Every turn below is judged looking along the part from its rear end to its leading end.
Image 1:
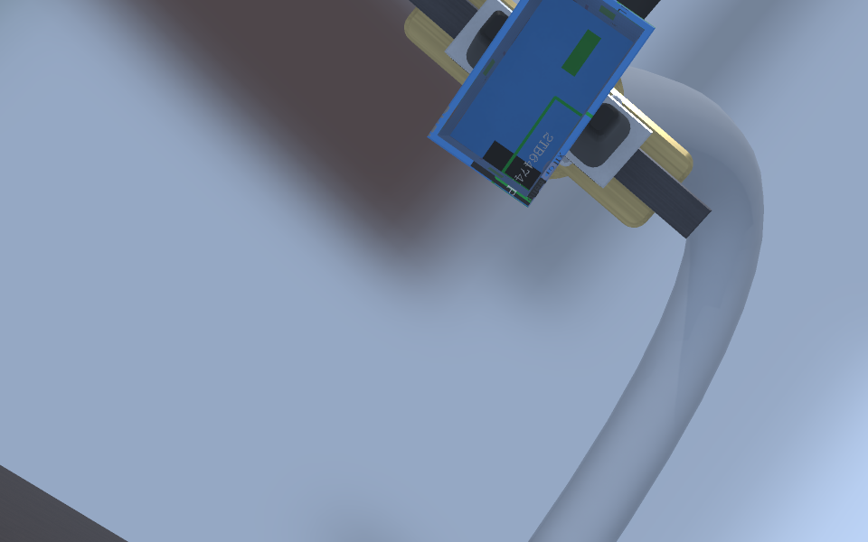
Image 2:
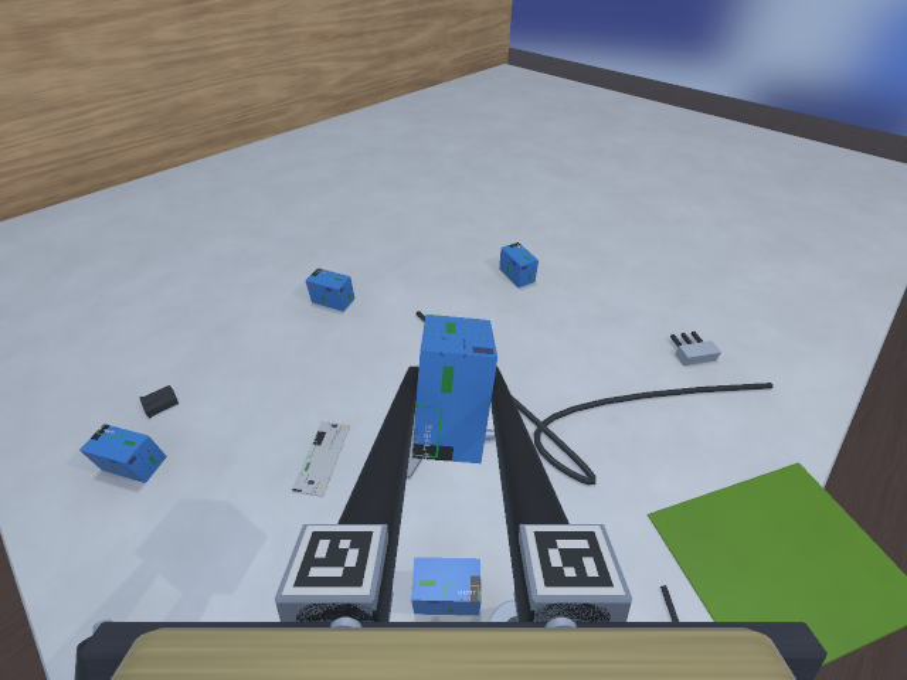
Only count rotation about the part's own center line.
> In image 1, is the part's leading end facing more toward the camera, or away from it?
toward
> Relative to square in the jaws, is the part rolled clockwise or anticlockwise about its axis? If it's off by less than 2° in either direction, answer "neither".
clockwise
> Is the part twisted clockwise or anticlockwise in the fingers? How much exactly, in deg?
6° clockwise
